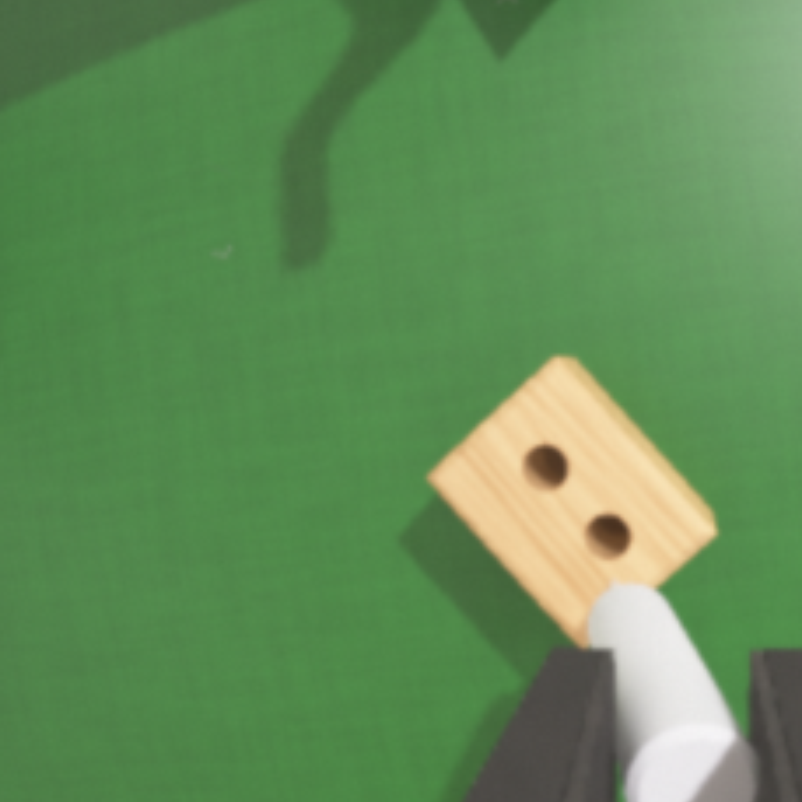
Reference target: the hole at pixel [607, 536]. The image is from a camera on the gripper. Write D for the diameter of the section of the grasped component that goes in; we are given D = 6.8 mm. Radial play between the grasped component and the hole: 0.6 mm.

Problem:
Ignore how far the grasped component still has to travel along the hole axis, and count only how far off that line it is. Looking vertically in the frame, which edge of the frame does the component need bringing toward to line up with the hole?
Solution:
The top edge
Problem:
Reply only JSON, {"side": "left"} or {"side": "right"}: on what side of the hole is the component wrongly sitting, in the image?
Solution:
{"side": "right"}
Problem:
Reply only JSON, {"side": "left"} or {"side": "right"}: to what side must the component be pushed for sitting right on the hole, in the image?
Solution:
{"side": "left"}
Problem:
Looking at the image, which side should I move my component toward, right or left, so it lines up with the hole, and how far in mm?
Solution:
Left, 1.0 mm
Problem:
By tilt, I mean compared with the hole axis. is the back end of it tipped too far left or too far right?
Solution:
right
